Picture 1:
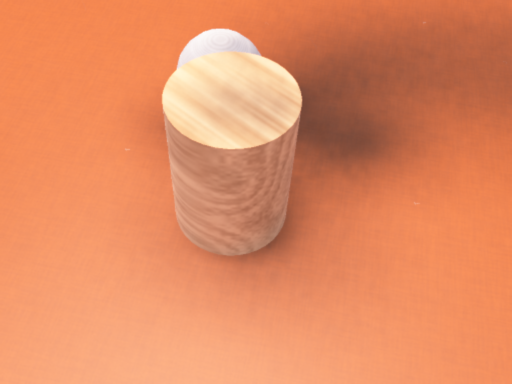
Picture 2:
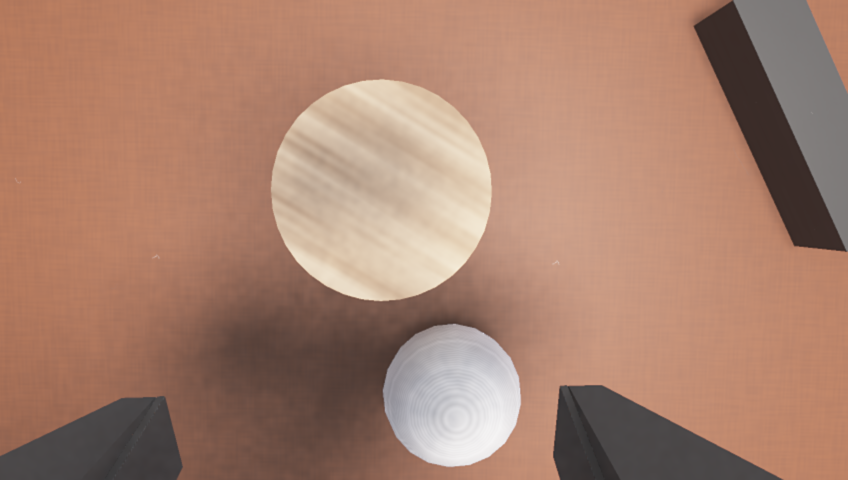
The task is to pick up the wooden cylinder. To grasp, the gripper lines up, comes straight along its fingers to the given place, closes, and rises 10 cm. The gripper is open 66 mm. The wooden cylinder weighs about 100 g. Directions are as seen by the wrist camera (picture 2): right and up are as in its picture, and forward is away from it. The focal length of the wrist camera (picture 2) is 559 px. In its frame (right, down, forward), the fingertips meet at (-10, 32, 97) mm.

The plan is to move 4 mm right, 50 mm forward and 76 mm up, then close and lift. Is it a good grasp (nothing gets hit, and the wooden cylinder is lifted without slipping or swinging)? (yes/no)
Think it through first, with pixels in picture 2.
Open fingertips: (274, 79) and (525, 73)
Their height above the table: 64 mm
Way in: clear.
The fingers overlap it by 14 mm from their tips.
They meet a corner or a slope.
That's too steep for friction to hold.
Answer: no
